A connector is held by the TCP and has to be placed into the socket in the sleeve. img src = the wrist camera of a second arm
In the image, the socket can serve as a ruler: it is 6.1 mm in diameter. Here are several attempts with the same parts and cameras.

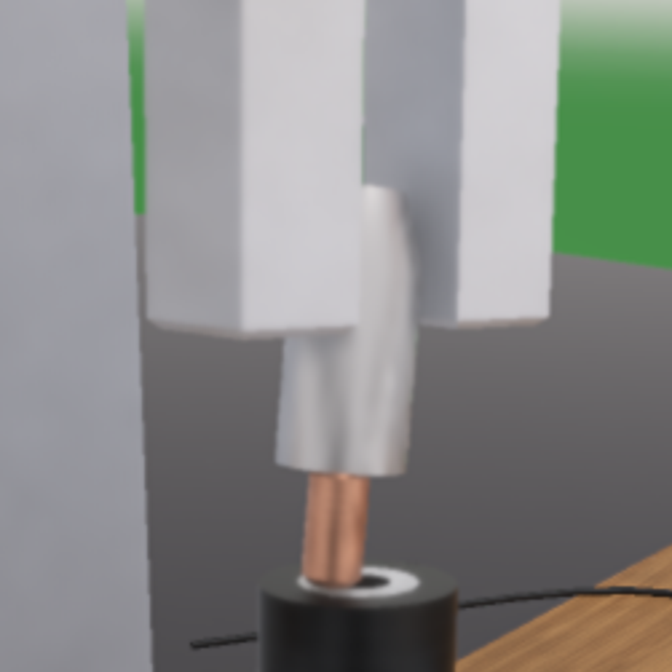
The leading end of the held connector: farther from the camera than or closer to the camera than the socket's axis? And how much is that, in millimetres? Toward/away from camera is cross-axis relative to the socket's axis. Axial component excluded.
2.5 mm closer
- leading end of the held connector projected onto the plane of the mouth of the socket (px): (330, 588)

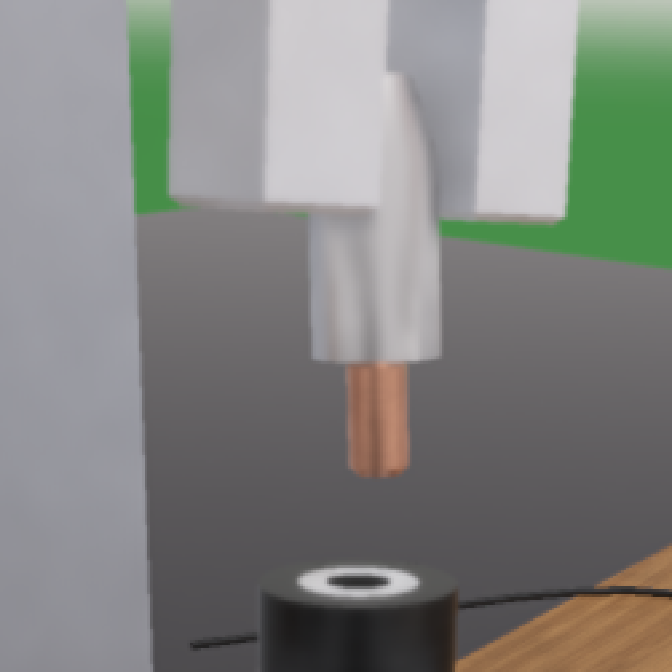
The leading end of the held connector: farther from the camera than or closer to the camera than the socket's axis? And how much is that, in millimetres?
1.4 mm farther
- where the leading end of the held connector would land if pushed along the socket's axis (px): (377, 578)

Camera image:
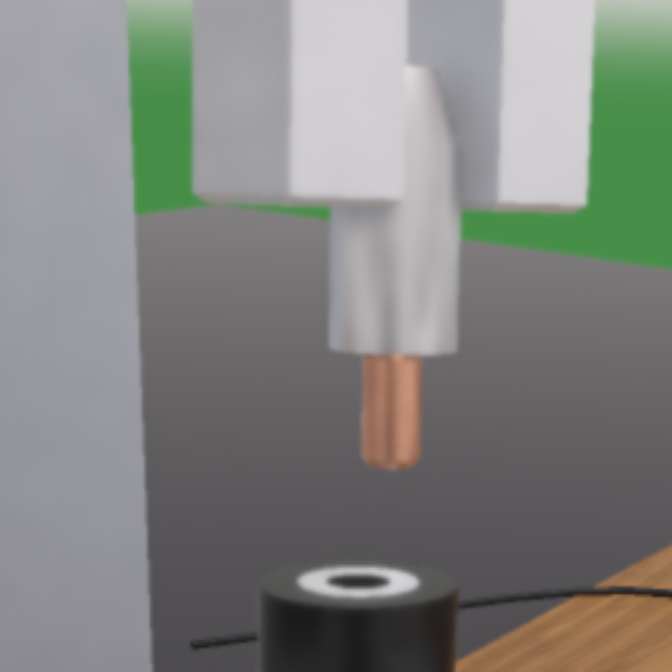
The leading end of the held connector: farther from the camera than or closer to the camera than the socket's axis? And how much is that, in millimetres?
1.7 mm farther
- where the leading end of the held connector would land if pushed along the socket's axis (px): (388, 578)

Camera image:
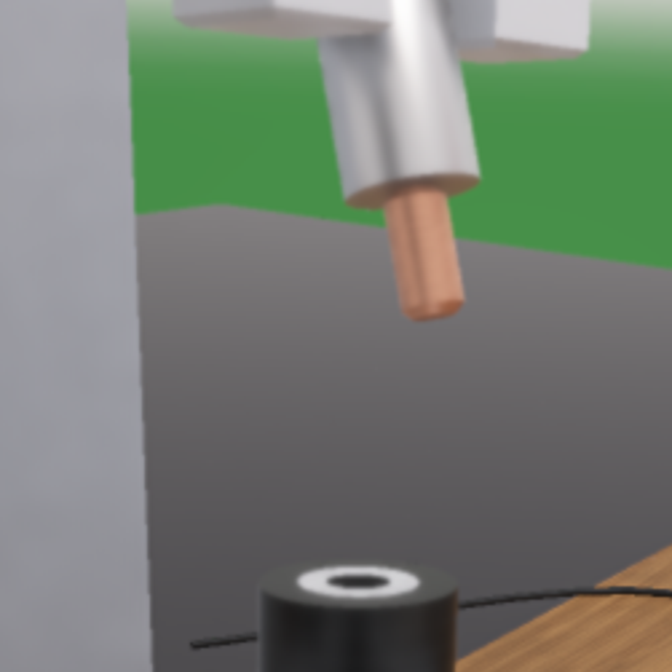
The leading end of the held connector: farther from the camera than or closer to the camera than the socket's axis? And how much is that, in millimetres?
7.7 mm closer
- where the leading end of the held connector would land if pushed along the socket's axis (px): (427, 603)

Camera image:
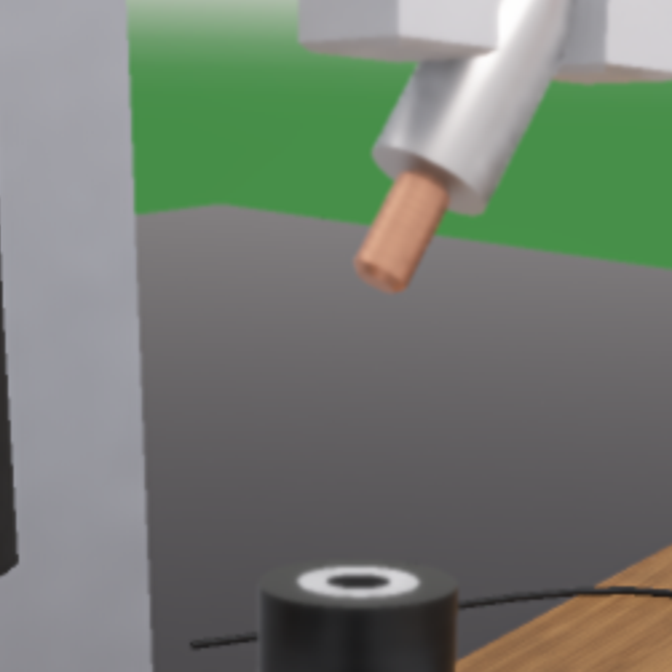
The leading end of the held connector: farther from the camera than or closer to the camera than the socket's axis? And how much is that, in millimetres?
3.5 mm farther
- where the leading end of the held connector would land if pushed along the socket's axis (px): (370, 573)

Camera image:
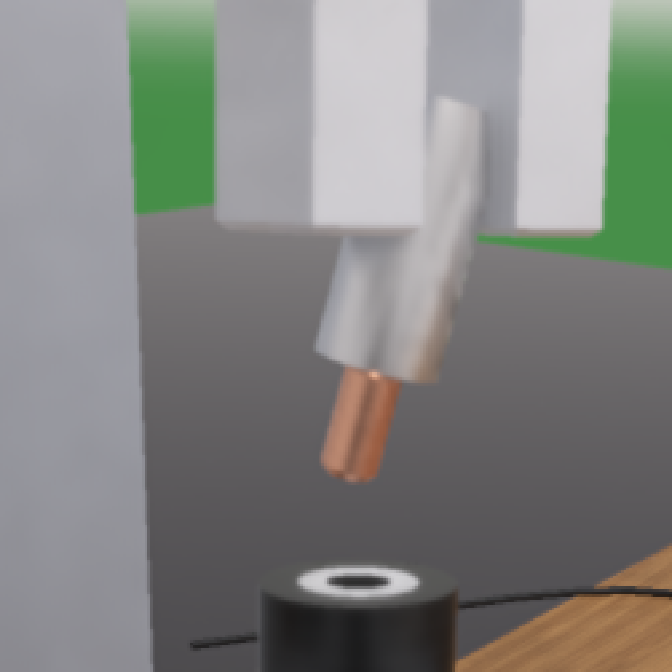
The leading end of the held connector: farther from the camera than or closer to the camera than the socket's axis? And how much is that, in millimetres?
4.1 mm farther
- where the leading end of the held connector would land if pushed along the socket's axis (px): (345, 571)

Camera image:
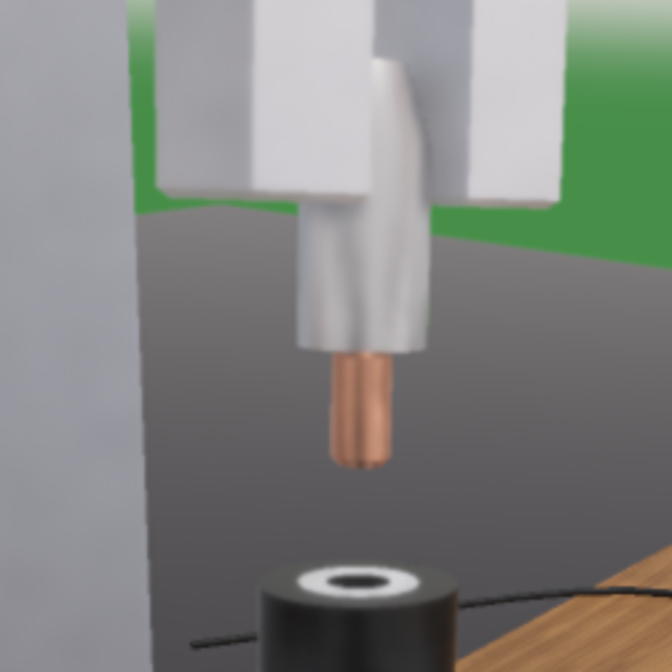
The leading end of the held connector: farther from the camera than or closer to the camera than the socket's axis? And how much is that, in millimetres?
0.0 mm
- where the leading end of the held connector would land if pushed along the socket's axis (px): (358, 581)

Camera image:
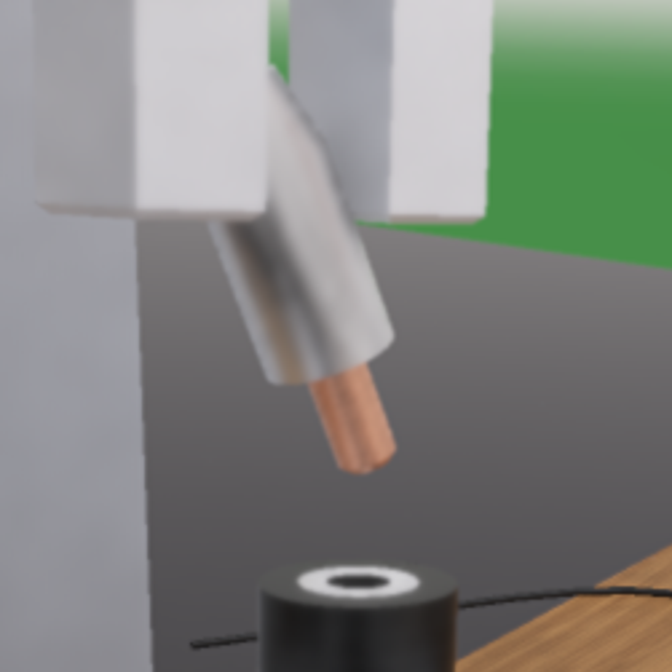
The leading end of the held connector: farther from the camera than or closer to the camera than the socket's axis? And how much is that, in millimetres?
1.2 mm closer
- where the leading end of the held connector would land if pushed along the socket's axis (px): (367, 585)
